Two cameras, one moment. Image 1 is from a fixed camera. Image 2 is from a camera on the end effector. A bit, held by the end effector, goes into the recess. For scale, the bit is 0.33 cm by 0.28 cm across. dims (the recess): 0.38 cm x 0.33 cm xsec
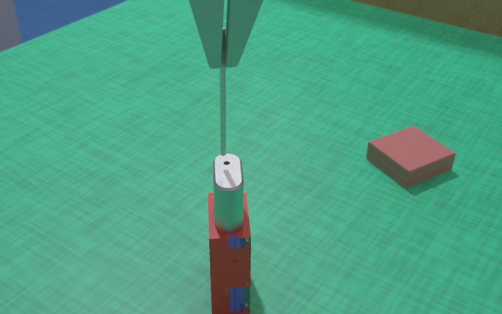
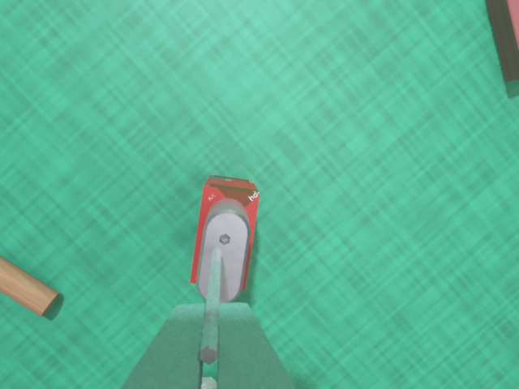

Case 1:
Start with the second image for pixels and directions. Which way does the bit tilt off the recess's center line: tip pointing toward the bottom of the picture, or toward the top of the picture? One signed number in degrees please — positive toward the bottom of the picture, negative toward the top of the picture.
+1

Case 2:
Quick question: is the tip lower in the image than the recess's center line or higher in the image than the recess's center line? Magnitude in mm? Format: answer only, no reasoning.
2.5 mm lower

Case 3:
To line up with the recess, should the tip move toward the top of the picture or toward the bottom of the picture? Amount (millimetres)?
2.5 mm up

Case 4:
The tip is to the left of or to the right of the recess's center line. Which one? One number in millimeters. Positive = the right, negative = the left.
-2.4

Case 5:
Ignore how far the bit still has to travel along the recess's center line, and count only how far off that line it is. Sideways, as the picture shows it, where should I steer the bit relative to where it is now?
Further right

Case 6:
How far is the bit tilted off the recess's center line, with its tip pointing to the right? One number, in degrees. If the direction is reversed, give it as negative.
-1

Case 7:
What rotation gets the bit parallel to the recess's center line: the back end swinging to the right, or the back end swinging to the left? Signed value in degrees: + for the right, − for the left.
-1

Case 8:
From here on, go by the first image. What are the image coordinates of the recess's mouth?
(226, 163)

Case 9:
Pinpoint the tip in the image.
(223, 154)

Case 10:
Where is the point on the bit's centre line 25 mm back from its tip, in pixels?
(222, 115)

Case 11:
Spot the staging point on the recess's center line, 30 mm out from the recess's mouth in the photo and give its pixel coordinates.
(226, 118)

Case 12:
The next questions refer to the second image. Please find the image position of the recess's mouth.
(224, 239)

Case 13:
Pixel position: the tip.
(217, 252)

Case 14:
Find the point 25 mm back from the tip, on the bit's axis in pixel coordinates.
(215, 273)

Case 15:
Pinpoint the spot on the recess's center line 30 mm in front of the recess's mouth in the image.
(223, 262)

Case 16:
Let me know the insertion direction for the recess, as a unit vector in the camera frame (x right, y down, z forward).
[-0.06, -0.12, 0.99]

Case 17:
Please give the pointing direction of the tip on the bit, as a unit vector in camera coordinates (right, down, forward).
[-0.08, -0.10, 0.99]

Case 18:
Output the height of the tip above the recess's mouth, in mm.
7.9

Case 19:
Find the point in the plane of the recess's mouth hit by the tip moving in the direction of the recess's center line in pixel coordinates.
(217, 246)

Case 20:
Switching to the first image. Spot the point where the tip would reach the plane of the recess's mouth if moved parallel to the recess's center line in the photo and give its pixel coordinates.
(223, 166)
